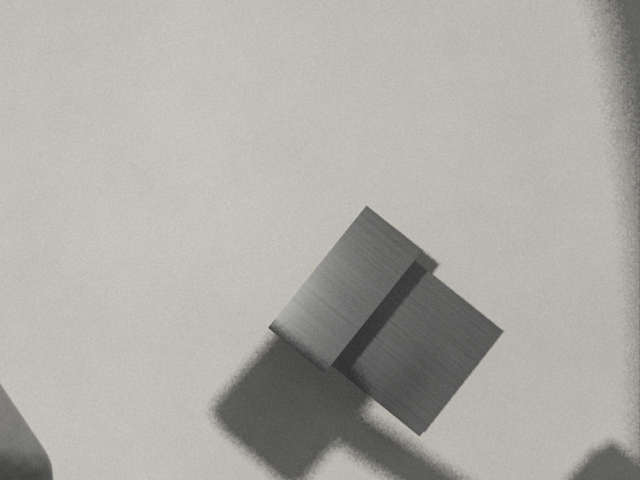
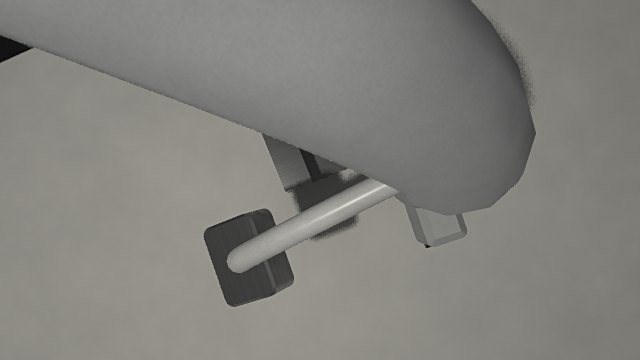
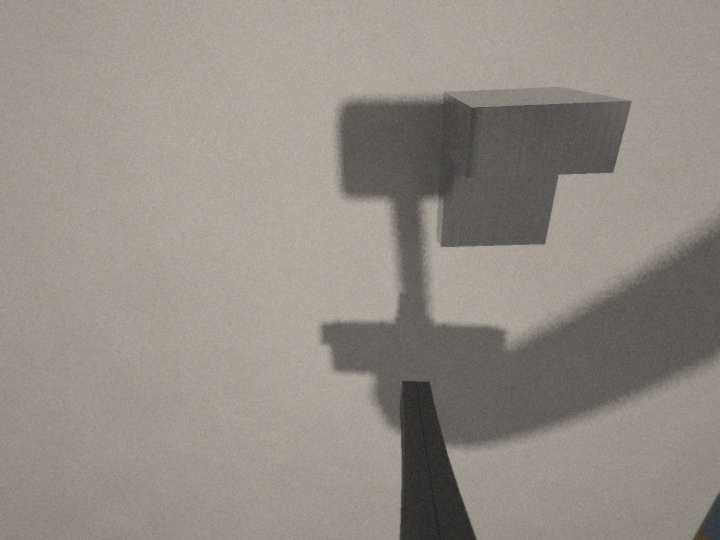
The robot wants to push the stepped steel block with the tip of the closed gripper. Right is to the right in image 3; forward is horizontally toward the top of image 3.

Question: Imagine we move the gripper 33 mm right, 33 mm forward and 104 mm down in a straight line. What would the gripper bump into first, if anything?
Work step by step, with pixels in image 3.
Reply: Path of the gripper's tip: (414, 392) to (460, 205)
Height above the table: 112 mm to 8 mm
After 104 mm, a finger hits the stepped steel block at (449, 224).
Answer: The stepped steel block
